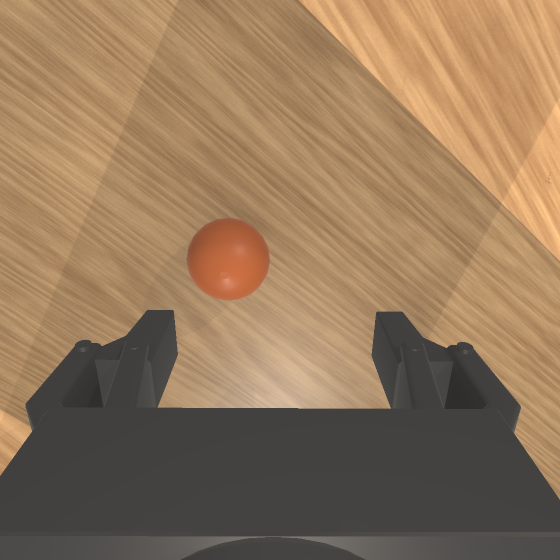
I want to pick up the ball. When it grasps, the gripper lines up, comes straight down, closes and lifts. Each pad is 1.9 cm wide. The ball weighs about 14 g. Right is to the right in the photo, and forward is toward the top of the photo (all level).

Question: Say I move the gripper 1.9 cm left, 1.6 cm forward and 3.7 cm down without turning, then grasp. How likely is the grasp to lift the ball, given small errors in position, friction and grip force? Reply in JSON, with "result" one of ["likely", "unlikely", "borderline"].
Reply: {"result": "likely"}
